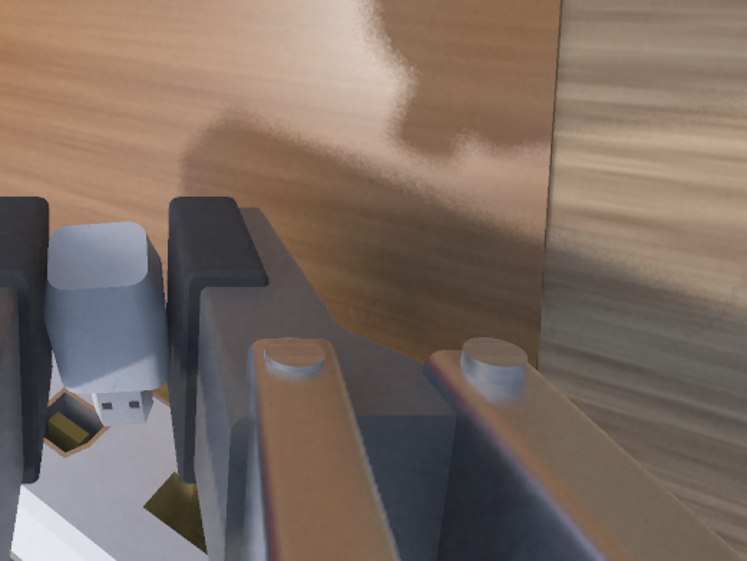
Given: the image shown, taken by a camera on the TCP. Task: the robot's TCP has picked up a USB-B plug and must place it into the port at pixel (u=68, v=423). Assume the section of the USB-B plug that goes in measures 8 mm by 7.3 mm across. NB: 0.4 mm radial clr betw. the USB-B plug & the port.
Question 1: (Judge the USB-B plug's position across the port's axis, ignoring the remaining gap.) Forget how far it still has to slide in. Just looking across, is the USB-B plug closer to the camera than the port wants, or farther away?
closer
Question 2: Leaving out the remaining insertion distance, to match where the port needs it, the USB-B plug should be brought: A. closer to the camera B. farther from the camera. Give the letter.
B
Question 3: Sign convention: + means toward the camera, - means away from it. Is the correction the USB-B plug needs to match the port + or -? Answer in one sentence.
The correction is -.
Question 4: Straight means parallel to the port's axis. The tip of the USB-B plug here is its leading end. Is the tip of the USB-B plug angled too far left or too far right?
Too far right
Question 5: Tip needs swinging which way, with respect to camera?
Toward the camera.
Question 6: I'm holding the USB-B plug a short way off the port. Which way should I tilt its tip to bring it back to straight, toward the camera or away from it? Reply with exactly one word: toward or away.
toward
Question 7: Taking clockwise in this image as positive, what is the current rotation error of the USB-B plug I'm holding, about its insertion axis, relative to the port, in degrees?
-40°
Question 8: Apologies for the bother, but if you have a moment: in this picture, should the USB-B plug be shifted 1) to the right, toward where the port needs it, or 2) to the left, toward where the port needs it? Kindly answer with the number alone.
2
